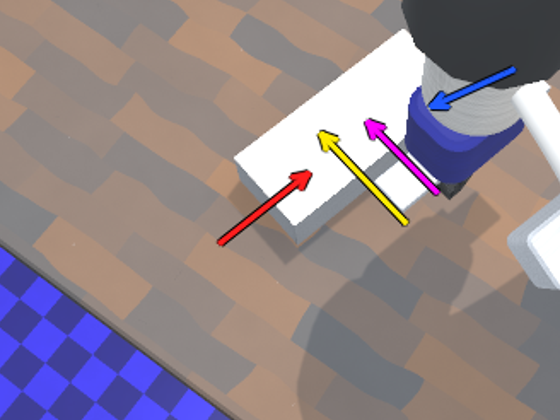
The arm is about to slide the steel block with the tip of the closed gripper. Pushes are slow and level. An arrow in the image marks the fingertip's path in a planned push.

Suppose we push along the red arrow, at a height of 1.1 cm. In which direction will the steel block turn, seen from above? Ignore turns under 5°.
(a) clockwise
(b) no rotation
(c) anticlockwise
b
